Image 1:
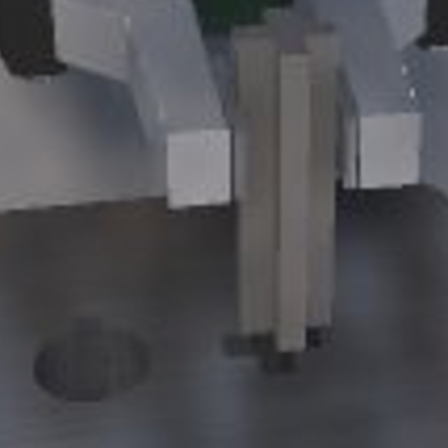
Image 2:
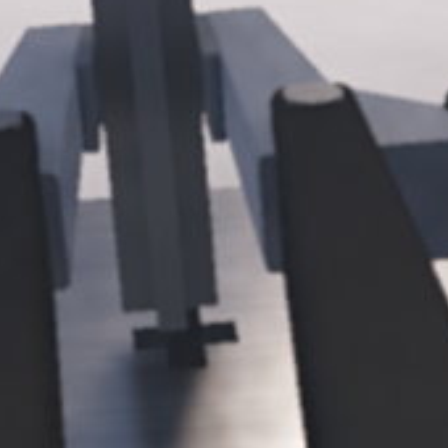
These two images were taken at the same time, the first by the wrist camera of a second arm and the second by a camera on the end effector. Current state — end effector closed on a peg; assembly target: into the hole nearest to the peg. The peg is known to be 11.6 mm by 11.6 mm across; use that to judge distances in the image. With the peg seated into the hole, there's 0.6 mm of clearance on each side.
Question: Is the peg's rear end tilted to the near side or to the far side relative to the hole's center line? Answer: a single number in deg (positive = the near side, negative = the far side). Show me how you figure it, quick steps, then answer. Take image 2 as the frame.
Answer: If it were straight, the peg would be seen about 58° from end-on
It's seen about 58° from end-on
Its rear end leans 58 - 58 = 0°
=> 0
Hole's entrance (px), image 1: [271, 341]
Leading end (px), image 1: [284, 321]
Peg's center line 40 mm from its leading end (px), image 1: [285, 47]
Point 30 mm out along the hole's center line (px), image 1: [271, 146]
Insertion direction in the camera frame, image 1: [-0.06, 0.84, 0.54]
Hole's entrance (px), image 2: [185, 335]
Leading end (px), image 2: [169, 301]
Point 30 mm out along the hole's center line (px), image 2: [163, 100]
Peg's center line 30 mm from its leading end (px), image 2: [147, 66]
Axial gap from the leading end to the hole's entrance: 4.0 mm
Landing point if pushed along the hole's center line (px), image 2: [172, 331]
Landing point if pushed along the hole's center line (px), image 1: [284, 345]
